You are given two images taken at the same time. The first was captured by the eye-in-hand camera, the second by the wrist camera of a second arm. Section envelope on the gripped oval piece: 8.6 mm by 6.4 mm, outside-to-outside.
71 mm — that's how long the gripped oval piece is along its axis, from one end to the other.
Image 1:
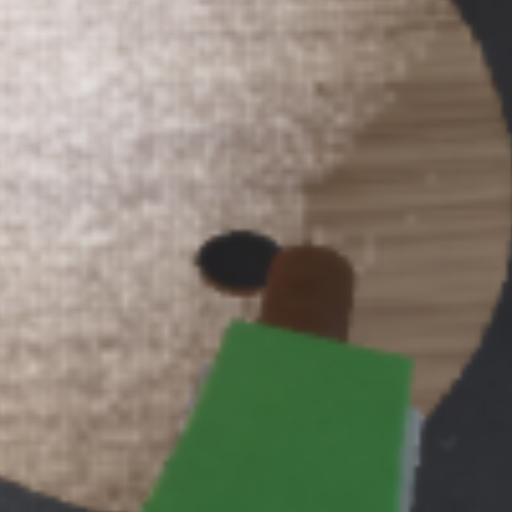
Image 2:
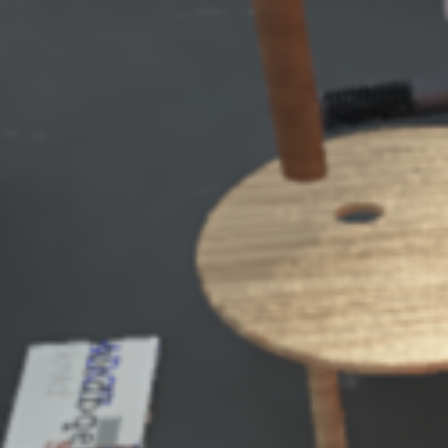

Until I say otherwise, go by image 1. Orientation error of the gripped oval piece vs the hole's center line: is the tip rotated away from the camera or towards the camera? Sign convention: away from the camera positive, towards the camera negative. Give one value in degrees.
2

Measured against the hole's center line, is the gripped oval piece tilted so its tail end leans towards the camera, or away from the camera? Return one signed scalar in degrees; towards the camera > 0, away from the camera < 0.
2

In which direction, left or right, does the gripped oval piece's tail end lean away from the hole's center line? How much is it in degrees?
right, 1 degree

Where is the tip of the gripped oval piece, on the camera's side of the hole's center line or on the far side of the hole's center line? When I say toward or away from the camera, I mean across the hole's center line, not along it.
camera's side

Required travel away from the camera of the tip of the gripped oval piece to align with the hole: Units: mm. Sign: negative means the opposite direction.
6

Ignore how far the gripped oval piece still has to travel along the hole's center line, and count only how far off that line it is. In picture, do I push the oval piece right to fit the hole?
No

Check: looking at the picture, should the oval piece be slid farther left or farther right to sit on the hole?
Farther left

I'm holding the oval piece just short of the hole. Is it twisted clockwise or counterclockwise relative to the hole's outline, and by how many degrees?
Clockwise, 15 degrees.
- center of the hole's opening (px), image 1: (241, 263)
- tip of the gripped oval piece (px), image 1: (313, 274)
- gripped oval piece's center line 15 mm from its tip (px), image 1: (303, 322)
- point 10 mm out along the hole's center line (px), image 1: (230, 296)
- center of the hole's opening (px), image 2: (359, 213)
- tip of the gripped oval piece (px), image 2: (305, 172)
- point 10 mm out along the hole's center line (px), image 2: (354, 169)
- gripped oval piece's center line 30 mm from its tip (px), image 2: (282, 33)
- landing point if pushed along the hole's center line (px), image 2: (311, 224)
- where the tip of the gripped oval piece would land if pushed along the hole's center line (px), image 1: (322, 237)

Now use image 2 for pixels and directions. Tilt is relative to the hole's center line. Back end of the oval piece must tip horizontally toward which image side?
Right
